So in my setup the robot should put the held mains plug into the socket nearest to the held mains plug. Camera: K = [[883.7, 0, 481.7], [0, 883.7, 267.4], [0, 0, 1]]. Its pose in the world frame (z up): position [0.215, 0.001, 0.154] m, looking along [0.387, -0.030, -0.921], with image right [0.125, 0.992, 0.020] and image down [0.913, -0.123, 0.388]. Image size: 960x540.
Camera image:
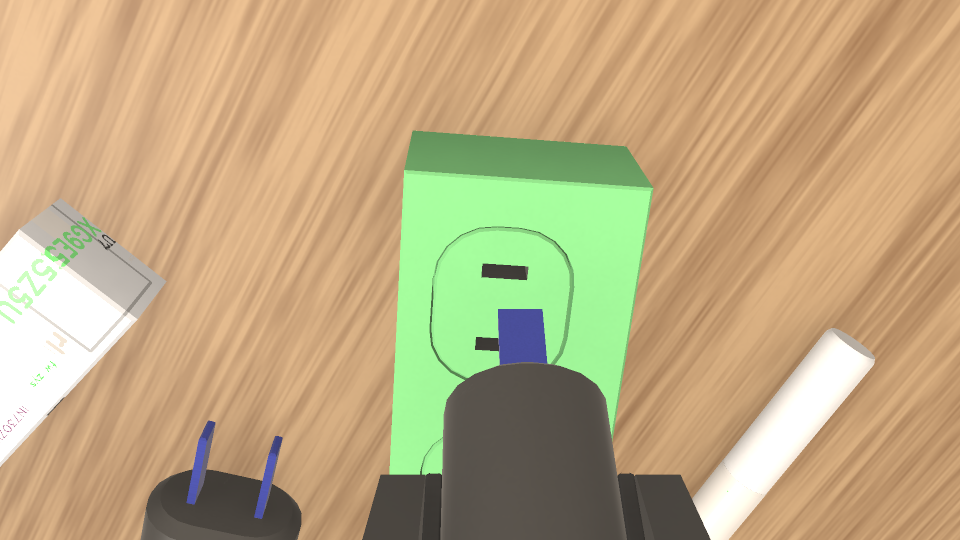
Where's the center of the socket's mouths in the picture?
[501, 308]

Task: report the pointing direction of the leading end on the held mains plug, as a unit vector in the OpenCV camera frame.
[-0.01, -0.67, 0.74]

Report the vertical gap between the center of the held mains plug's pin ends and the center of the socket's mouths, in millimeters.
10.1

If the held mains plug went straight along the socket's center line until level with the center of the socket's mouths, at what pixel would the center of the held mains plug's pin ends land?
[514, 311]

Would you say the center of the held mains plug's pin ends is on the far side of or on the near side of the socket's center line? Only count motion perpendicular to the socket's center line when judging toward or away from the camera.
Far side

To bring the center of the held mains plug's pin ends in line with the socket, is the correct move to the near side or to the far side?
Near side

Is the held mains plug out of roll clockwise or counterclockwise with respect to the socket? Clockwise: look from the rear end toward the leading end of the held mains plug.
Counterclockwise

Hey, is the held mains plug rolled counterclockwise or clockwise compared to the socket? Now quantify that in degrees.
5 degrees counterclockwise

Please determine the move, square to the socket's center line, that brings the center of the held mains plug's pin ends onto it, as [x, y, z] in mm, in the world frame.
[-0.8, -2.1, 0.0]

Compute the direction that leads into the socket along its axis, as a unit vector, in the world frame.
[0.00, 0.00, -1.00]

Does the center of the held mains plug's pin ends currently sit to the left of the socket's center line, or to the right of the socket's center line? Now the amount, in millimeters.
2.1 mm right

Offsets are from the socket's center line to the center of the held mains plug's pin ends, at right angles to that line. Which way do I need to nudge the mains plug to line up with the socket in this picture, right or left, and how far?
Left, 2.1 mm

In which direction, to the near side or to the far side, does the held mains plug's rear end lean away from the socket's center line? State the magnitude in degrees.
19 degrees to the far side

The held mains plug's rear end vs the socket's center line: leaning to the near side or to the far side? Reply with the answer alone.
Far side

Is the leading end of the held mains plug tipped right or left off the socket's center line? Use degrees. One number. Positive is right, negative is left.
2

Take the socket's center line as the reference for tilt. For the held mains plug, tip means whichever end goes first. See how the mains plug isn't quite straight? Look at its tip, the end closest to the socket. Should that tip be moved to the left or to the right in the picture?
Left
